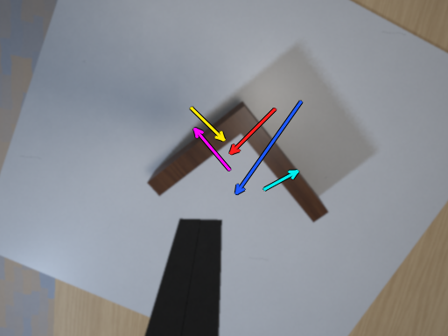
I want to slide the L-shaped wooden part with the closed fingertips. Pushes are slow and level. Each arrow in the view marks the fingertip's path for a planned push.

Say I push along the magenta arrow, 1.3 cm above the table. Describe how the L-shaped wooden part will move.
It slides, and turns clockwise by about 15° (seen from above).
